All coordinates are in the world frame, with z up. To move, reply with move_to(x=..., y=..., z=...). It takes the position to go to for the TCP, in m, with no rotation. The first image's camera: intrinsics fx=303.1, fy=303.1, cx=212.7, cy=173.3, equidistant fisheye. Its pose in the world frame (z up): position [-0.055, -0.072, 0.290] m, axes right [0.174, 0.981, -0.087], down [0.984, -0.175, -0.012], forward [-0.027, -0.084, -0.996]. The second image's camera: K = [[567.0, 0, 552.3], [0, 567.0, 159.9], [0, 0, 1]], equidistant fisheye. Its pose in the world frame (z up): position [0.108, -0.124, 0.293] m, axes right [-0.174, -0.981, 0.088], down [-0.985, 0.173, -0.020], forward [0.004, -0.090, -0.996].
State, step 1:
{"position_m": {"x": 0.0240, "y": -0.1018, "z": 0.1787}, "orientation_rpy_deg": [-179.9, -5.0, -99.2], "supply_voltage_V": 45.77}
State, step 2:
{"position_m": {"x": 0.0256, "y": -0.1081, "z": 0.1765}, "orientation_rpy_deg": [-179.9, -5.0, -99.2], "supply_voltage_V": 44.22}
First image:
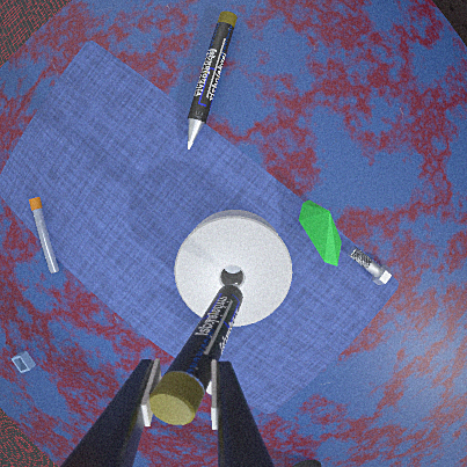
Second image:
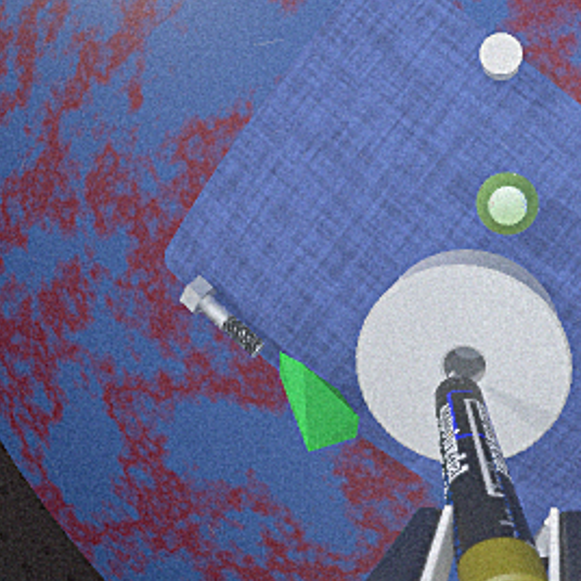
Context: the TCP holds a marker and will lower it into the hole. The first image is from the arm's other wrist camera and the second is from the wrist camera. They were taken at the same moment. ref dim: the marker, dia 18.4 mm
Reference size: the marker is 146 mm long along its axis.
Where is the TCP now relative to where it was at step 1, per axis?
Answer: {"x": 0.0016, "y": -0.0063, "z": -0.0022}
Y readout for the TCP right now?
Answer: -0.1081 m
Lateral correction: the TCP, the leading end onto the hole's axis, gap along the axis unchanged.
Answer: move_to(x=0.0237, y=-0.1118, z=0.1765)
